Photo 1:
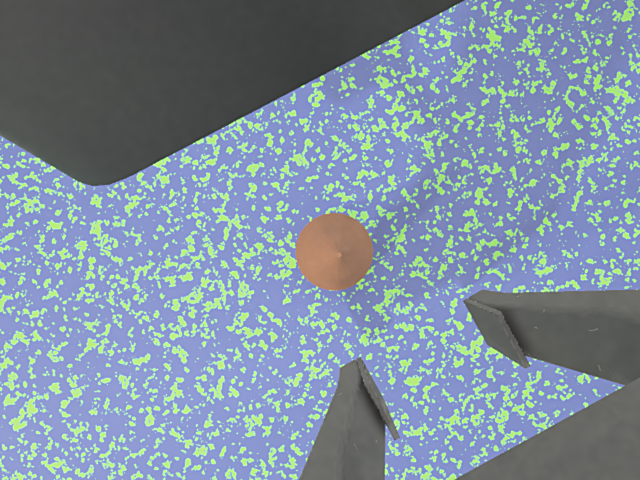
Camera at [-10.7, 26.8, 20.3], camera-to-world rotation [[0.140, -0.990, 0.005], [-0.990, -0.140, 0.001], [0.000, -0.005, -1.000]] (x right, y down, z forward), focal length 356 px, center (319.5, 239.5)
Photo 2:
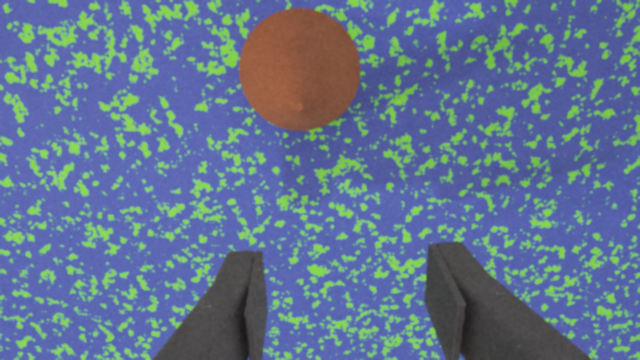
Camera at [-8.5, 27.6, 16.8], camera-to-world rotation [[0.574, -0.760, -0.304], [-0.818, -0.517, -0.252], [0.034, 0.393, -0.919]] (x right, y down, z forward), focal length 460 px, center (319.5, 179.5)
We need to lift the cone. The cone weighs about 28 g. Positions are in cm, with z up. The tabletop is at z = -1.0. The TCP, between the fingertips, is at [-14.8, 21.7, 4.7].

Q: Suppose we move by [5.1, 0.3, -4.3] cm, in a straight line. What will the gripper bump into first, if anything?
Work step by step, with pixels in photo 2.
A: Path of the gripper's tip: [345, 276] to [412, 107]
Height above the table: 5.7 cm to 1.3 cm
After 4.9 cm, a finger hits the cone at [304, 121].
Answer: The cone
